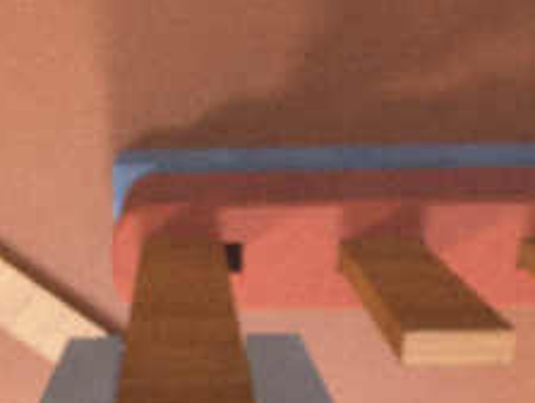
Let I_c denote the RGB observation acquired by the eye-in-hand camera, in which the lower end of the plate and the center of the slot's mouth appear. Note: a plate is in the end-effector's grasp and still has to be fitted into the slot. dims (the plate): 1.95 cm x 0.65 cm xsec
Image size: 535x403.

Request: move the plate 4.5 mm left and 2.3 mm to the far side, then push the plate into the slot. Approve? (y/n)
No. That move goes the wrong way. Shift the plate 4.5 mm right and 2.3 mm to the far side. Then slide it straight in.
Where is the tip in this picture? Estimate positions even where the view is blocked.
(181, 250)
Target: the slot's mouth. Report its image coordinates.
(200, 258)
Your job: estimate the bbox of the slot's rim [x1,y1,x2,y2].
[157, 242, 243, 274]
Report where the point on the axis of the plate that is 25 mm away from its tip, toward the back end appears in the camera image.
(182, 285)
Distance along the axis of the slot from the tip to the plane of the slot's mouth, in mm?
0.1 mm
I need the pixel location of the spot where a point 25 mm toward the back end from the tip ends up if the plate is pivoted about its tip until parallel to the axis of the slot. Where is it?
(182, 285)
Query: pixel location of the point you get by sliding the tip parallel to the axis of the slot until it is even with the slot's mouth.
(181, 250)
